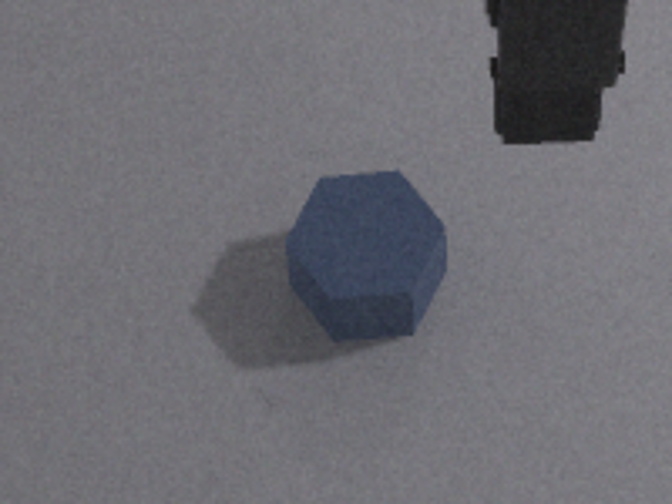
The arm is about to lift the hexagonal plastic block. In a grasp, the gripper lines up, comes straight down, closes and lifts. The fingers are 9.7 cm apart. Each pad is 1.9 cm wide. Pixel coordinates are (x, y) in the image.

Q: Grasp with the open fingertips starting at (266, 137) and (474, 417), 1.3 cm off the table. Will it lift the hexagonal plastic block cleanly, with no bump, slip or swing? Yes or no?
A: Yes
